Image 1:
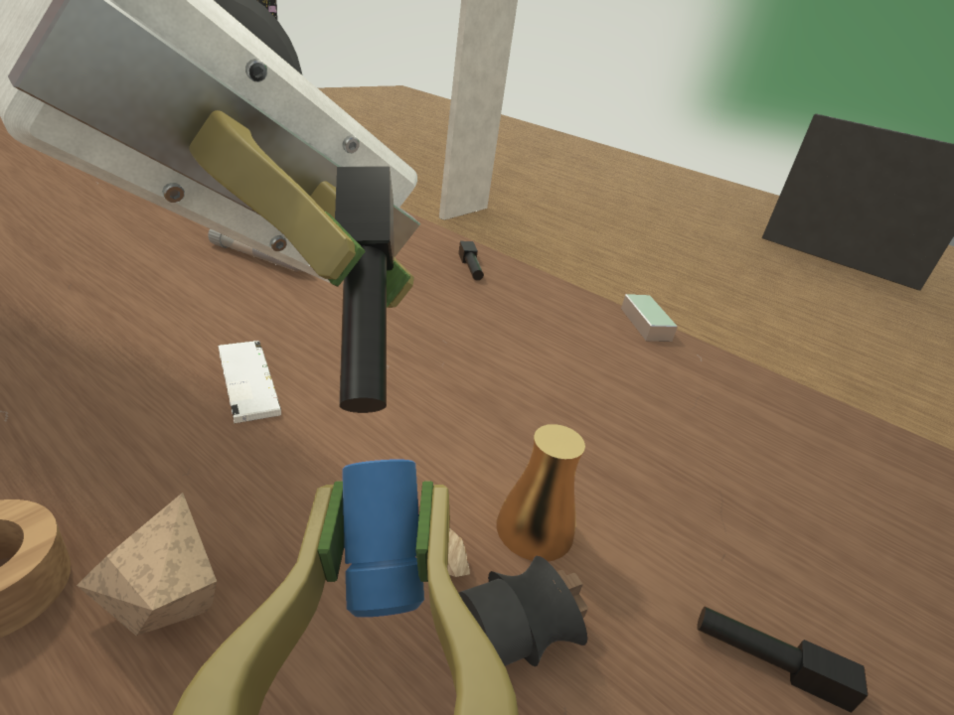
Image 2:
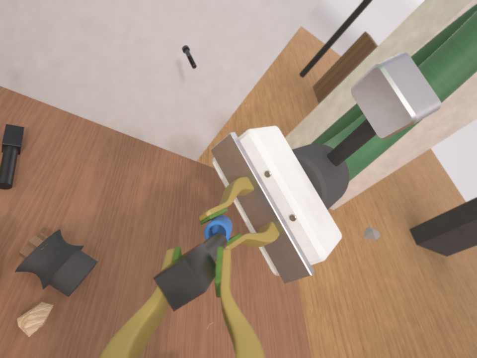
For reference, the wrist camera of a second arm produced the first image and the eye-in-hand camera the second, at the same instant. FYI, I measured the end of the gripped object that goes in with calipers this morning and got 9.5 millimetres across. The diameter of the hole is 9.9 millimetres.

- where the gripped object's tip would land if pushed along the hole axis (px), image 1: [365, 465]
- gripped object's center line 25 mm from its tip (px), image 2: [205, 256]
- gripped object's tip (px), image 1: [363, 405]
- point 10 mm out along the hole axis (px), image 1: [376, 414]
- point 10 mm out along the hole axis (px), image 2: [215, 236]
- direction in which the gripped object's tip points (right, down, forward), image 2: [0.14, -0.02, 0.99]
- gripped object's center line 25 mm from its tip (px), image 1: [364, 298]
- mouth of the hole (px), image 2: [217, 233]
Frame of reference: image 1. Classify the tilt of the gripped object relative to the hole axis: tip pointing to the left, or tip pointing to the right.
left
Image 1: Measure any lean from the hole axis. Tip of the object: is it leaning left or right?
Left.
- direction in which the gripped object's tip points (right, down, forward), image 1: [0.06, 0.92, -0.40]
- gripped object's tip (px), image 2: [218, 242]
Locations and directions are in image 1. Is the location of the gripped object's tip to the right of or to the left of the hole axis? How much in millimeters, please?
3 mm left
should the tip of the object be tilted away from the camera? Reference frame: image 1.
yes
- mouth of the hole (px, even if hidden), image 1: [379, 464]
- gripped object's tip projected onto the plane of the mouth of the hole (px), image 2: [220, 237]
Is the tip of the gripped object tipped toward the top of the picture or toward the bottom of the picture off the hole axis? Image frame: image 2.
up
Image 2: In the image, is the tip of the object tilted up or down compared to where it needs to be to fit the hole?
up
